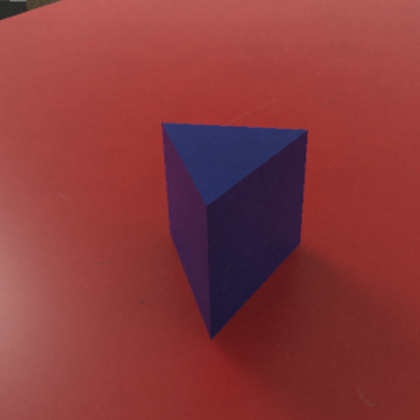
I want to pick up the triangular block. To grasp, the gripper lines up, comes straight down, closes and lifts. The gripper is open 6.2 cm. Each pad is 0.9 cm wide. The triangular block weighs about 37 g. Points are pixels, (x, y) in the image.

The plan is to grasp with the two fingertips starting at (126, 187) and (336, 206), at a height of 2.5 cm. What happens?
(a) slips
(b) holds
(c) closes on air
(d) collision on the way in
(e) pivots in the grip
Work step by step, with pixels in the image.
Way in: clear.
The fingers overlap it by 1.6 cm from their tips.
Width at the pads: 3.2 cm
Once gripped, the pads press on it about 25° from head-on.
Weight: about 37 g
Center of mass: (227, 210), 0.1 cm horizontally from the middle of where it's gripped
The pads can hold that.
Answer: b
